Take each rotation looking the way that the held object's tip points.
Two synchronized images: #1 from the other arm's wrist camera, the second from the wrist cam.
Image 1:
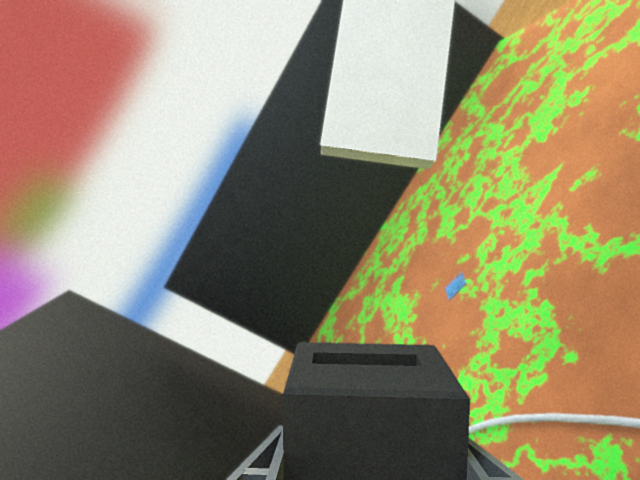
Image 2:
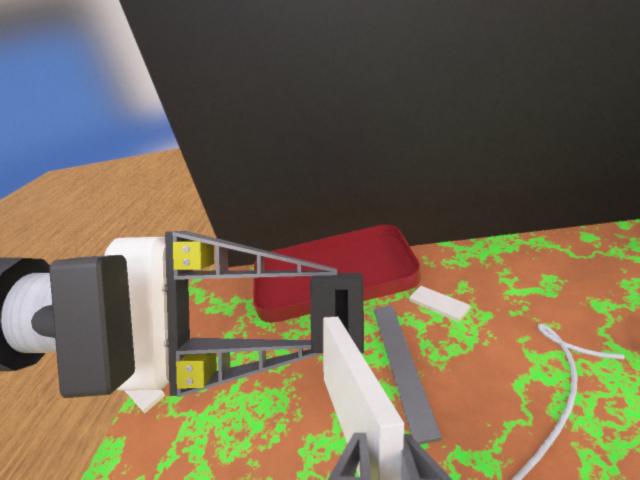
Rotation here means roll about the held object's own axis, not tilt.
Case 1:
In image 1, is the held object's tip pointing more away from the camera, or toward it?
Toward

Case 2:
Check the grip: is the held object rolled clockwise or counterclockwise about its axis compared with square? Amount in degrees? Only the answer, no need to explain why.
Clockwise, 1°

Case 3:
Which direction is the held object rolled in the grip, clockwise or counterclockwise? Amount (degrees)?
Clockwise, 1°

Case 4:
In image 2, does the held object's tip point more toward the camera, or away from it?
Away
